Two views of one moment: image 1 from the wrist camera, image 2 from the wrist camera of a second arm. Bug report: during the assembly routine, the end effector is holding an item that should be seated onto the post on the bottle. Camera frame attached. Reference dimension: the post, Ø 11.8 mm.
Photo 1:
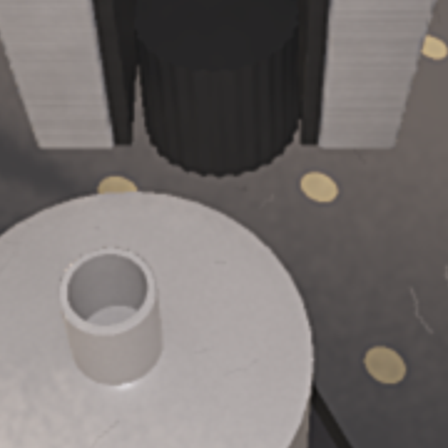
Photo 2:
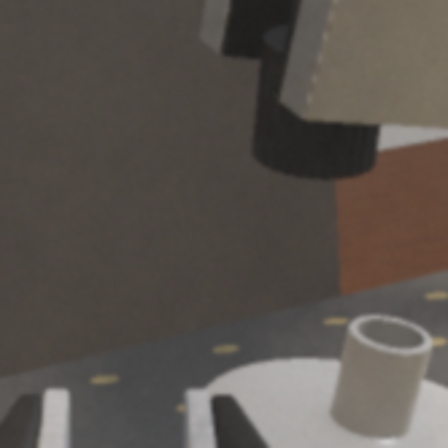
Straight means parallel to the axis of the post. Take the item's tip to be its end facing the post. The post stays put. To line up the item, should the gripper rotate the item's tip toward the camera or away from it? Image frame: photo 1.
Rotate the tip 6° away from the camera.
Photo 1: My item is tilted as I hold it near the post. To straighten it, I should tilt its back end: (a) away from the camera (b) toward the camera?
b
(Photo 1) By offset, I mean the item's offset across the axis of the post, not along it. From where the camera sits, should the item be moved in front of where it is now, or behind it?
in front
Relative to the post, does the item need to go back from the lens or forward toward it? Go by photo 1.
Forward toward the lens, 8 mm.
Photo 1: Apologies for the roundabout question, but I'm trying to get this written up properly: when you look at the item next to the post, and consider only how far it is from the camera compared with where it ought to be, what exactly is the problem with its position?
It's too far from the camera
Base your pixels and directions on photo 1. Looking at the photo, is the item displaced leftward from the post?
No
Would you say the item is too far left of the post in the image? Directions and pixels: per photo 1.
No
